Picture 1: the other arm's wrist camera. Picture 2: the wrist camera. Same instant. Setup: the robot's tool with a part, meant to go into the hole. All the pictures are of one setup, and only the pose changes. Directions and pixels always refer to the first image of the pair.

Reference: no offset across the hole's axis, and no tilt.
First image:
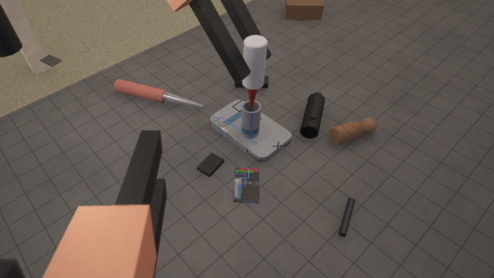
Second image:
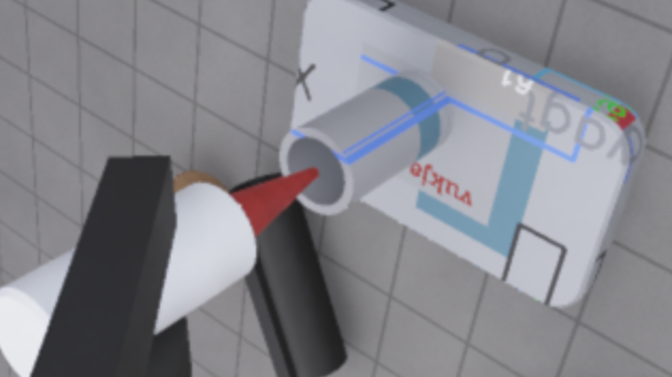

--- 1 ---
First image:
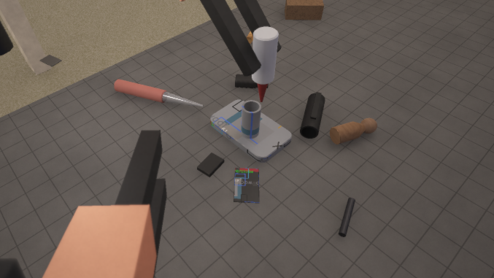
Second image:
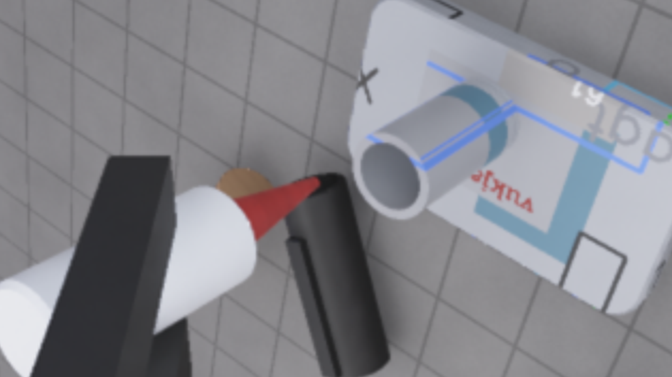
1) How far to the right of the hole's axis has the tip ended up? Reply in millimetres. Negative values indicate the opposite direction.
8.4
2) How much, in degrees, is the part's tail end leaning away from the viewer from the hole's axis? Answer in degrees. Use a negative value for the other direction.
-1.9
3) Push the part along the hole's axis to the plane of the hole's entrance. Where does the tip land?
[260, 110]
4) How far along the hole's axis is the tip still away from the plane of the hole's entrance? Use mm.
10.8 mm
